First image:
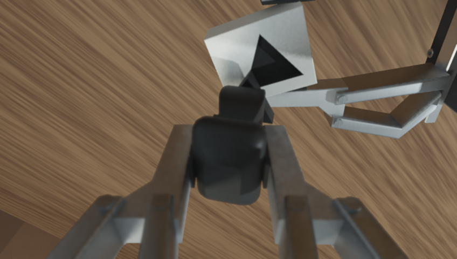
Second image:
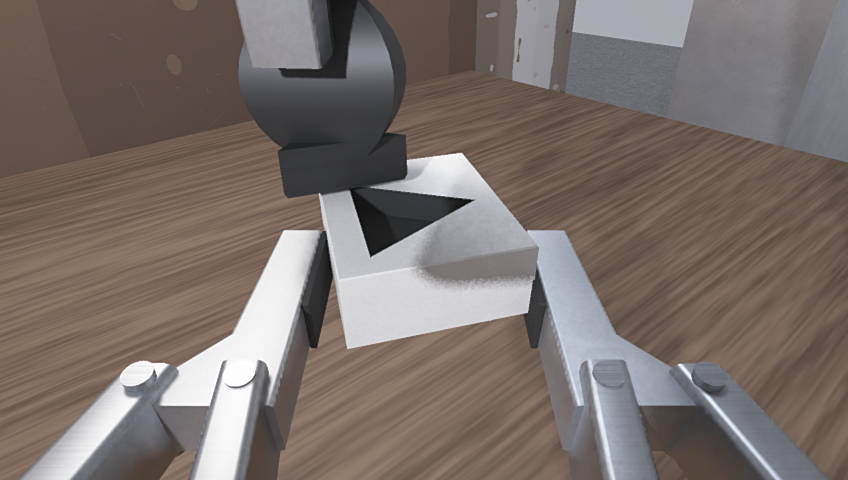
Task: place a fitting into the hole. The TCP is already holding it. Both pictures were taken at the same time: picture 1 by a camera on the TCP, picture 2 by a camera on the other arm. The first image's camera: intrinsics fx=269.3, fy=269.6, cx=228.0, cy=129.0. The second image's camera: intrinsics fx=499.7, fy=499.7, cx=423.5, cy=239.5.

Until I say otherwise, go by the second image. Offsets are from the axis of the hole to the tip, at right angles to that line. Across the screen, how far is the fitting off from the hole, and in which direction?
11.8 mm to the left
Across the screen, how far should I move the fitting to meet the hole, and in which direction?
11.8 mm to the right
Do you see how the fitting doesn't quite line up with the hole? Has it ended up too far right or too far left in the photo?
It's ended up too far left.
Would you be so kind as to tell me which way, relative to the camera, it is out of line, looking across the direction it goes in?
Away from the camera
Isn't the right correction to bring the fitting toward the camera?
Yes
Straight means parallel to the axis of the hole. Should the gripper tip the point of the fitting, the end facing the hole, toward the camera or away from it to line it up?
Away from it
